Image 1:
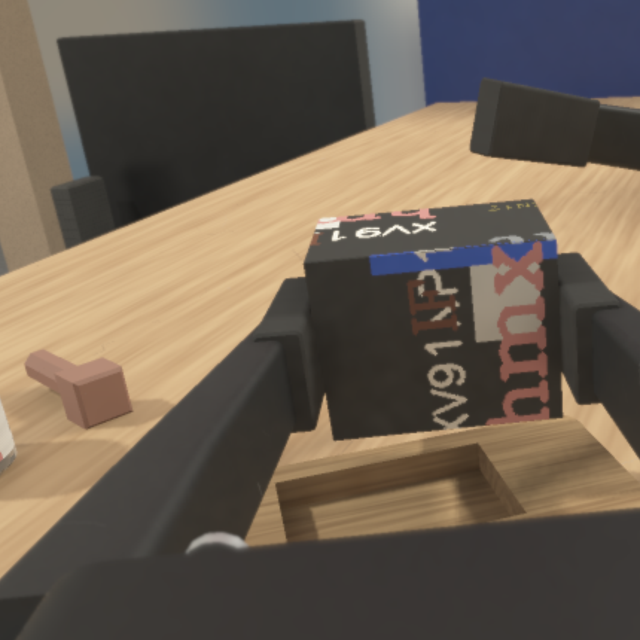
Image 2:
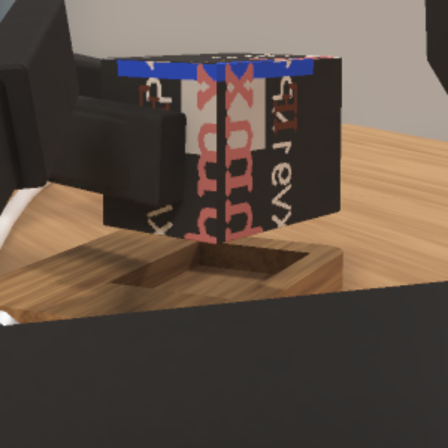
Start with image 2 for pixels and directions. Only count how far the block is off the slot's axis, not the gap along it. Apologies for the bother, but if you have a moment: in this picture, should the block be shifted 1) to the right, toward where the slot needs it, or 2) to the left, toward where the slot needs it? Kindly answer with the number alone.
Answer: 2

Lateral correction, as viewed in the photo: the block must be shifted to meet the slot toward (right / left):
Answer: Left

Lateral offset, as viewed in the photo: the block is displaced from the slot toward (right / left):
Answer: Right

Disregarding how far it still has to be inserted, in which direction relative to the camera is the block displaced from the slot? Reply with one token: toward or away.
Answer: toward
